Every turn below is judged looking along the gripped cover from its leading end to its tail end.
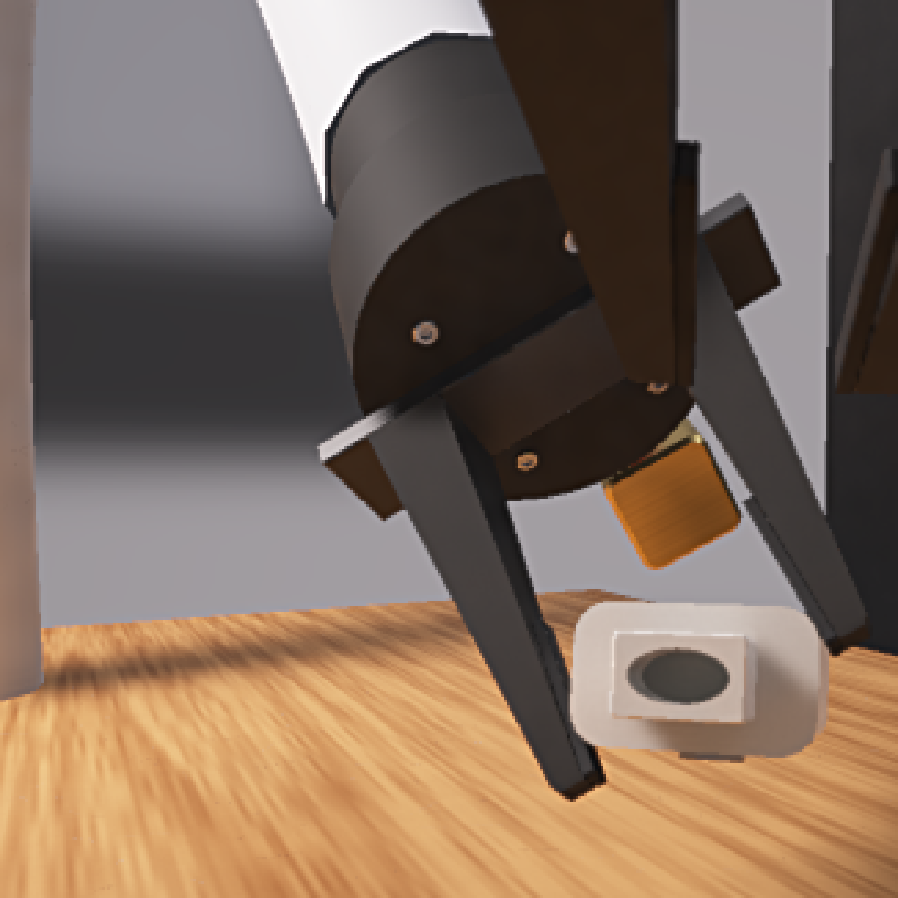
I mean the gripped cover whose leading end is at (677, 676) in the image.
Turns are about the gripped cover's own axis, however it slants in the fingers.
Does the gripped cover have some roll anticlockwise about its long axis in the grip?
No
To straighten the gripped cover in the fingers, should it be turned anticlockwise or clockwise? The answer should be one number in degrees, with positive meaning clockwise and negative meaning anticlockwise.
-31
